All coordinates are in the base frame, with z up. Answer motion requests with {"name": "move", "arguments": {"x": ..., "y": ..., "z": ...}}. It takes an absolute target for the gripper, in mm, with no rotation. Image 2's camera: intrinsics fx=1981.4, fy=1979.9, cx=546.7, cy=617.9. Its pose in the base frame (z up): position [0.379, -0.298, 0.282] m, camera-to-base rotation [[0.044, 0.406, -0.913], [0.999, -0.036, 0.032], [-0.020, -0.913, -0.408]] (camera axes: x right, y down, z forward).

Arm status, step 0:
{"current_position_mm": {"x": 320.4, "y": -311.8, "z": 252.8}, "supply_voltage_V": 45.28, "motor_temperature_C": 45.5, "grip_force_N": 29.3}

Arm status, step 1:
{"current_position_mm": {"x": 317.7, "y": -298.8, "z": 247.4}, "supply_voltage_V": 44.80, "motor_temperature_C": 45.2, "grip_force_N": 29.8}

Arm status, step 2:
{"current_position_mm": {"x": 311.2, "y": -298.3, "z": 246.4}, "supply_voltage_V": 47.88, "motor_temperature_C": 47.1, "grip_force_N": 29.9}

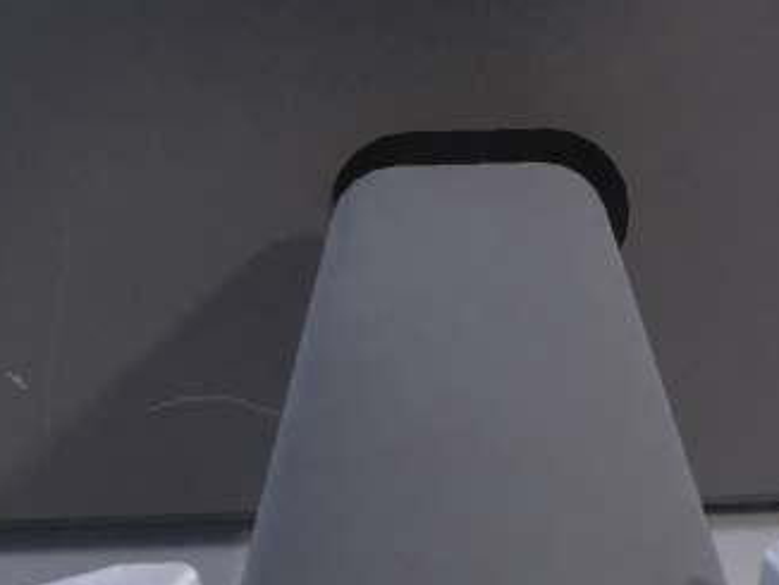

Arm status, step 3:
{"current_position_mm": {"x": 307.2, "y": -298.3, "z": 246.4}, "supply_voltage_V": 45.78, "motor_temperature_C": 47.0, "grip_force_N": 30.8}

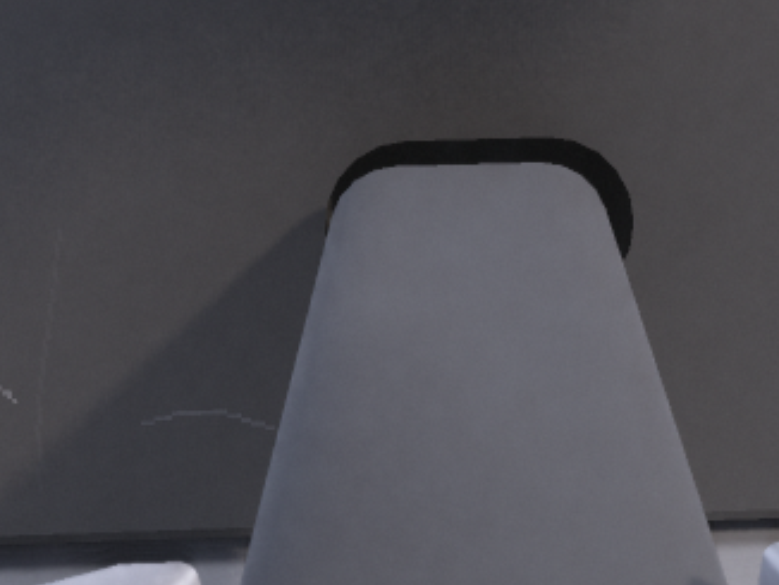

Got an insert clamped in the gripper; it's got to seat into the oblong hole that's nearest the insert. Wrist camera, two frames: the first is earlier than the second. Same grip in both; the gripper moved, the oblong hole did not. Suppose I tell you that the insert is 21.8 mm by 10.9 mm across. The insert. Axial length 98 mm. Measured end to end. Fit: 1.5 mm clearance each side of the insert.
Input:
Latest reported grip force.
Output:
30.8 N
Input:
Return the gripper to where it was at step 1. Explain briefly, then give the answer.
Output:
Now at {"x": 307.2, "y": -298.3, "z": 246.4}
Move by {"x": 10.5, "y": -0.5, "z": 1.0}
x: 307.2 + 10.5 = 317.7
y: -298.3 - 0.5 = -298.8
z: 246.4 + 1.0 = 247.4
Answer: {"name": "move", "arguments": {"x": 317.7, "y": -298.8, "z": 247.4}}
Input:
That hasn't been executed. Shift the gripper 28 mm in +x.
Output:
{"name": "move", "arguments": {"x": 335.2, "y": -298.3, "z": 246.4}}
